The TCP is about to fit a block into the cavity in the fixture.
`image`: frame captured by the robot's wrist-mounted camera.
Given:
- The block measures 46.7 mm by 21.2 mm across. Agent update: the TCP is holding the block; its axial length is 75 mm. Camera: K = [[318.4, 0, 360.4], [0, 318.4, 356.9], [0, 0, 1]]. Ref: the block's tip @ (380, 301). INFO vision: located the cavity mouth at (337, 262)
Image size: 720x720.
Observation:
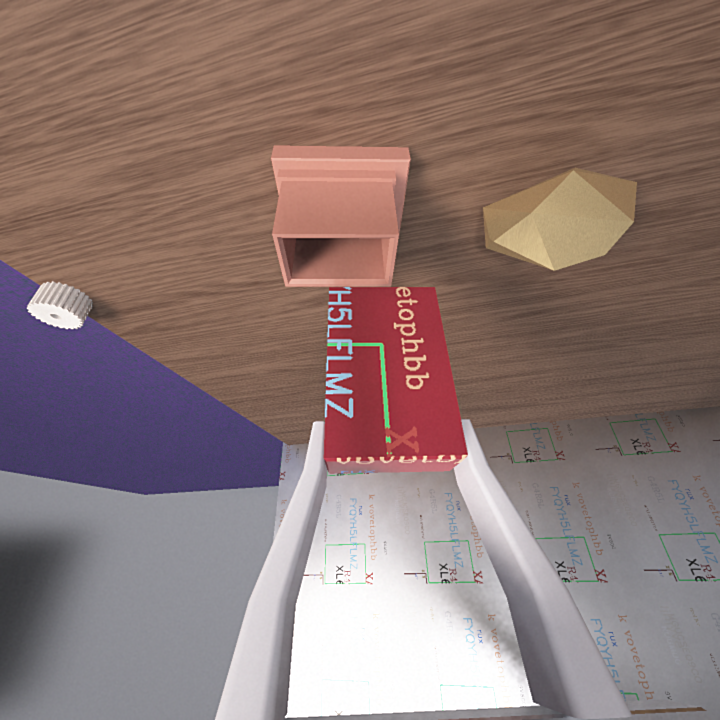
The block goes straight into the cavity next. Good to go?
Not yet. Shift the block 21.0 mm left and 5.2 mm to the far side. Then slide it straight in.

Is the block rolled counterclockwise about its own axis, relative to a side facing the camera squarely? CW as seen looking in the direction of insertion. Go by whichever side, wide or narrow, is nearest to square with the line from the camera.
No
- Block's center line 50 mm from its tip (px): (388, 400)
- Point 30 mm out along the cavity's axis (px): (336, 306)
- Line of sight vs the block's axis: 49°
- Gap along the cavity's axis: 32.3 mm
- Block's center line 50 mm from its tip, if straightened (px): (387, 400)
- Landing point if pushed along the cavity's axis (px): (376, 253)
